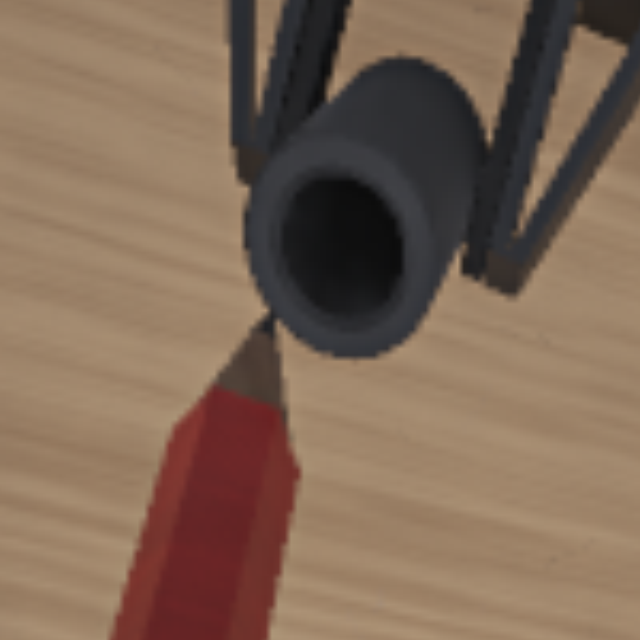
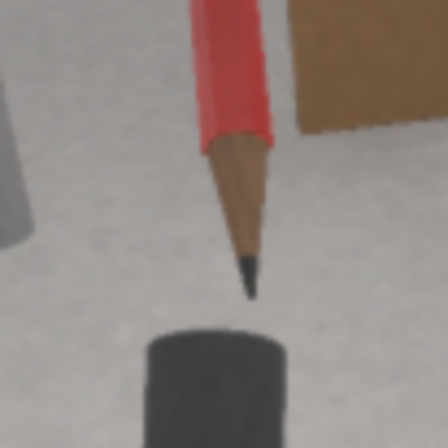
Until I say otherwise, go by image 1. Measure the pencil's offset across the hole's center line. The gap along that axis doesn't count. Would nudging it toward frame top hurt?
No
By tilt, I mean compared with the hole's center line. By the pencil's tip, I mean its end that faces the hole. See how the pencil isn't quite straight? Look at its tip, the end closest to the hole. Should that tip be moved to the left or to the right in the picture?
Right
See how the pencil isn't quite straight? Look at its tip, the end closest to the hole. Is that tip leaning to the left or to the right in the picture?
Left
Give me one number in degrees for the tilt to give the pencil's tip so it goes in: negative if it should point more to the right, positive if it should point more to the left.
-2.9°
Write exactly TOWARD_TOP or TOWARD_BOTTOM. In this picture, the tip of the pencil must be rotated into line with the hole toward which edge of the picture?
TOWARD_BOTTOM
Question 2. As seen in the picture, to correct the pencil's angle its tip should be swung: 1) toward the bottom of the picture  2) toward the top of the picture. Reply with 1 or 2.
1
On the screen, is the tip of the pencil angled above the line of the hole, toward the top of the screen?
Yes
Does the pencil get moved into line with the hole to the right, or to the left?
right
